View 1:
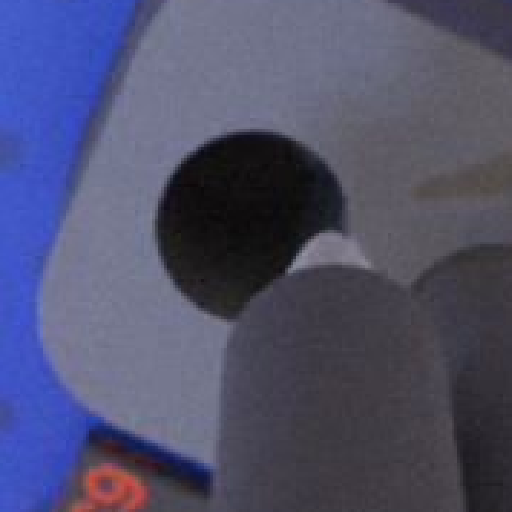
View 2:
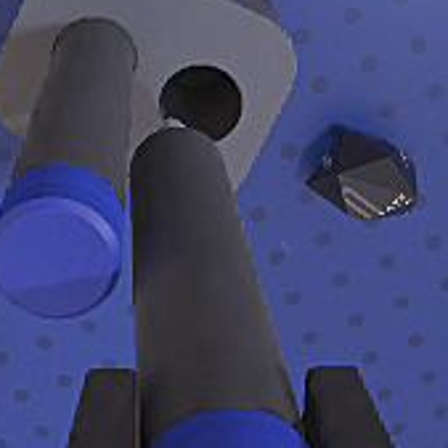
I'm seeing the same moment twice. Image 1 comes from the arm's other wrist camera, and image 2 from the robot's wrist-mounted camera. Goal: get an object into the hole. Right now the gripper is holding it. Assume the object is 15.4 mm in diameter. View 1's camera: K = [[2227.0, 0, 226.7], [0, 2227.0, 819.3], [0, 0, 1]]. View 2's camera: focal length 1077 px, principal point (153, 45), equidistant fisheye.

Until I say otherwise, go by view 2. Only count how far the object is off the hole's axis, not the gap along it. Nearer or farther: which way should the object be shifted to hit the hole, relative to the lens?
Nearer

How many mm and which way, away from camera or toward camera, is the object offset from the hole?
0.6 mm away from the camera.

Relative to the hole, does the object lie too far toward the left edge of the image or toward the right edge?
It lies too far toward the left edge.

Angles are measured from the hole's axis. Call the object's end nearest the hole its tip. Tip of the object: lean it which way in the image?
Right

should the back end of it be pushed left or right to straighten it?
left

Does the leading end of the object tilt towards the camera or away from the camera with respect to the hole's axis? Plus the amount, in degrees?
Away, 2.4°

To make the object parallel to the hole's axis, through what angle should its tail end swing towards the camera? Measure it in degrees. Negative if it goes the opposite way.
-2.4

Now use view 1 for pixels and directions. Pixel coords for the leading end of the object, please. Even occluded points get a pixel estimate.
(329, 229)

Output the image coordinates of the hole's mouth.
(252, 229)

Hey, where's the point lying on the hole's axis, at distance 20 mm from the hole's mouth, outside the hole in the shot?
(255, 300)

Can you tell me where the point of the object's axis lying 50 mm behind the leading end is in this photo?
(335, 478)

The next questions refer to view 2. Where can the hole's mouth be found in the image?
(200, 105)

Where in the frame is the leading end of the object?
(168, 118)

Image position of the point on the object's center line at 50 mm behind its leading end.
(183, 213)

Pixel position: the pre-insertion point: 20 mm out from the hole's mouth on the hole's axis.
(205, 140)

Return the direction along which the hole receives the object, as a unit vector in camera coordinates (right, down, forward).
[0.00, -0.25, 0.97]

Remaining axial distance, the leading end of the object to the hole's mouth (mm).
4.6 mm

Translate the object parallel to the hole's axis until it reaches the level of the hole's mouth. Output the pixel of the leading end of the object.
(168, 111)

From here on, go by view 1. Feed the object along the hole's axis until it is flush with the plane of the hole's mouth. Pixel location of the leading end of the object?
(327, 214)
